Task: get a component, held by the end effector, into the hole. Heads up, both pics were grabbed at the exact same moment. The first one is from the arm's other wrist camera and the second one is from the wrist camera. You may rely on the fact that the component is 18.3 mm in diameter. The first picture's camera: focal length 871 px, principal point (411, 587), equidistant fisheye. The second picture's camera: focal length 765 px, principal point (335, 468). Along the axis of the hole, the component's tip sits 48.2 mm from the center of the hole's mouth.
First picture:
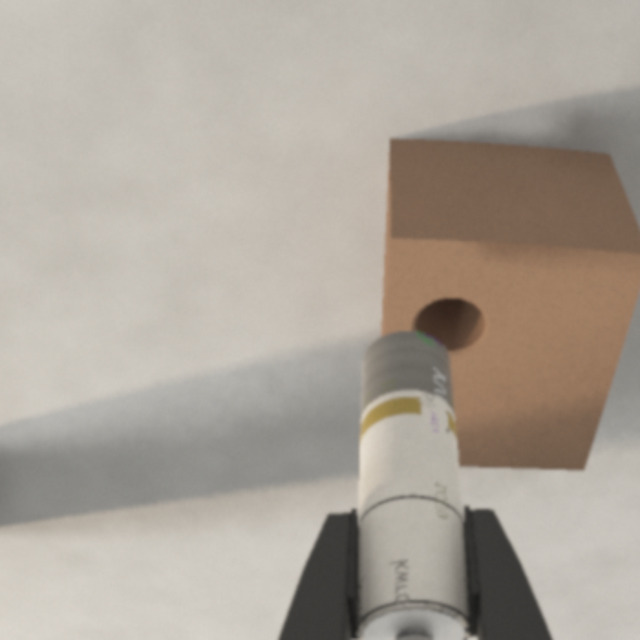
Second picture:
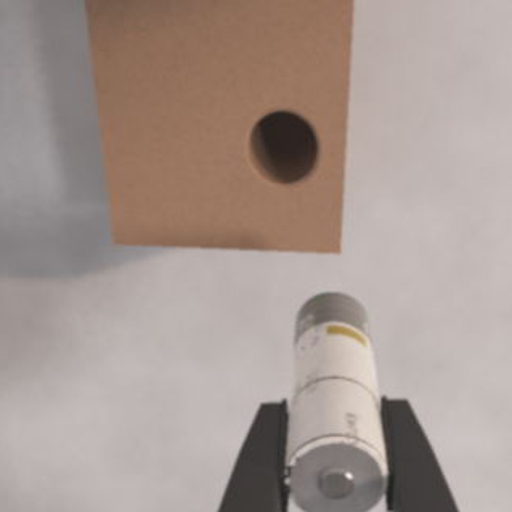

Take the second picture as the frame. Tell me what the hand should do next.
Shift the component 15.0 mm left and 29.6 mm towards the camera. Then slide it straight in.
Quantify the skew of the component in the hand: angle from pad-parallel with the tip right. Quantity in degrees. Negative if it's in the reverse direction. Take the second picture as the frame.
0
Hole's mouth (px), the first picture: (450, 327)
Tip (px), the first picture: (406, 362)
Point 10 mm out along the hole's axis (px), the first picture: (452, 351)
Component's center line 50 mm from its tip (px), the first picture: (411, 560)
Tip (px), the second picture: (332, 326)
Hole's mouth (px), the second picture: (282, 149)
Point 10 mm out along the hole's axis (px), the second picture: (281, 158)
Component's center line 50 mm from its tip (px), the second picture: (335, 436)
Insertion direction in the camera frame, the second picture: [-0.01, -0.57, 0.82]
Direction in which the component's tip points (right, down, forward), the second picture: [-0.01, -0.57, 0.82]
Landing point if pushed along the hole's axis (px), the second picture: (330, 257)
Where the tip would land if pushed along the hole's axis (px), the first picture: (402, 234)
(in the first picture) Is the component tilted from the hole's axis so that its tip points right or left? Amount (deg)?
0°
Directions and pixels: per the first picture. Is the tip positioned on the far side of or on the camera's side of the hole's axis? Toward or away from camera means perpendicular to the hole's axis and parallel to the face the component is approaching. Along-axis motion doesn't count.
Camera's side
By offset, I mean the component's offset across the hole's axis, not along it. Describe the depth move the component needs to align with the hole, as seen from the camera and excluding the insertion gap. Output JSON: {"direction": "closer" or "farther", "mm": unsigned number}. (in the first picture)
{"direction": "farther", "mm": 31.4}
